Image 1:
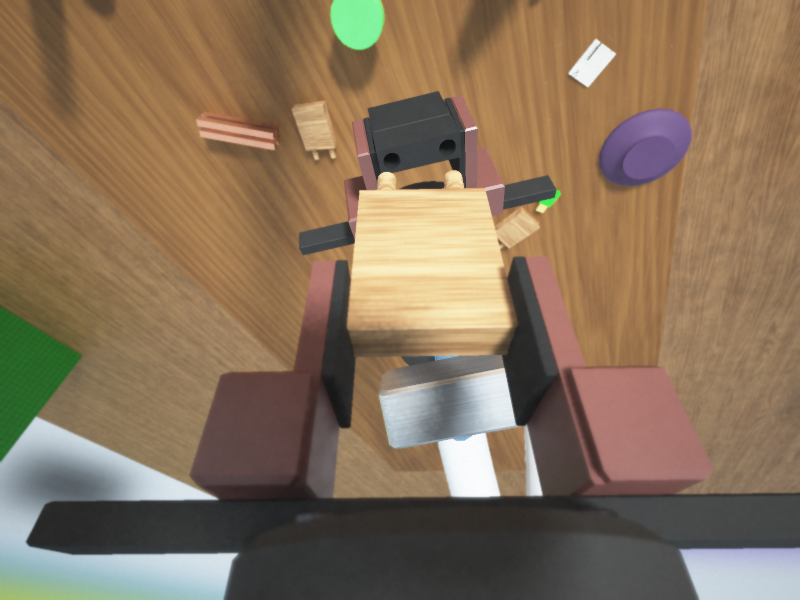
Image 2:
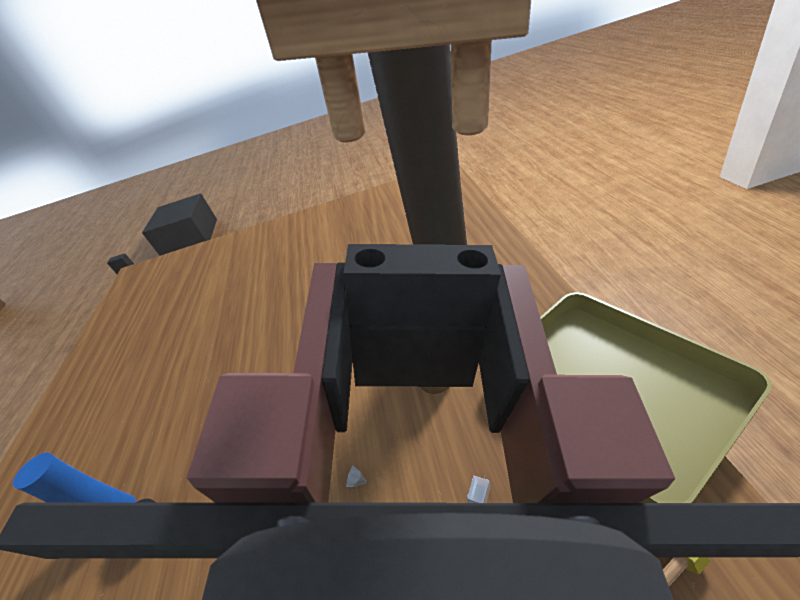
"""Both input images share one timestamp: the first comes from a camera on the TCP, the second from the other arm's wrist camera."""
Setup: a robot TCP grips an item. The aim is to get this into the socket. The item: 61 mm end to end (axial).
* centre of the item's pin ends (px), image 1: [419, 178]
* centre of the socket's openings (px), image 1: [419, 154]
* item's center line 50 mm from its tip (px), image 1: [428, 302]
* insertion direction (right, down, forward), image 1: [-0.13, -0.74, 0.66]
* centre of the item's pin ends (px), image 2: [408, 133]
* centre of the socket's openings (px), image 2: [421, 258]
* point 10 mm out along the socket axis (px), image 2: [424, 214]
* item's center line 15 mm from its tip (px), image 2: [398, 28]
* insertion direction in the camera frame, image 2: [-0.02, 0.73, 0.68]
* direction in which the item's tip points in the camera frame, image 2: [0.12, 0.71, 0.70]
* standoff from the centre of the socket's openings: 22.8 mm
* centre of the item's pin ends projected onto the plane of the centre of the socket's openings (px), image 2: [404, 244]
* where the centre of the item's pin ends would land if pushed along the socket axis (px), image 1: [408, 143]
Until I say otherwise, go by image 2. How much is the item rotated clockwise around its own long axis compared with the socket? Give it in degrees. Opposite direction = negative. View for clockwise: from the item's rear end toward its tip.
9
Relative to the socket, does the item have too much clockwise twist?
Yes.
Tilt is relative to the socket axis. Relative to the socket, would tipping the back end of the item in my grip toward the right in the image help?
Yes
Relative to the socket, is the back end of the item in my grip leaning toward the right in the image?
No
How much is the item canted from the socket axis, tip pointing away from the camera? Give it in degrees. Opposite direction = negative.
2
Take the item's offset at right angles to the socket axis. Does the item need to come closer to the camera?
Yes.
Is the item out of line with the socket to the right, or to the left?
left
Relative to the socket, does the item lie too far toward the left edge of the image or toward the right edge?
It lies too far toward the left edge.
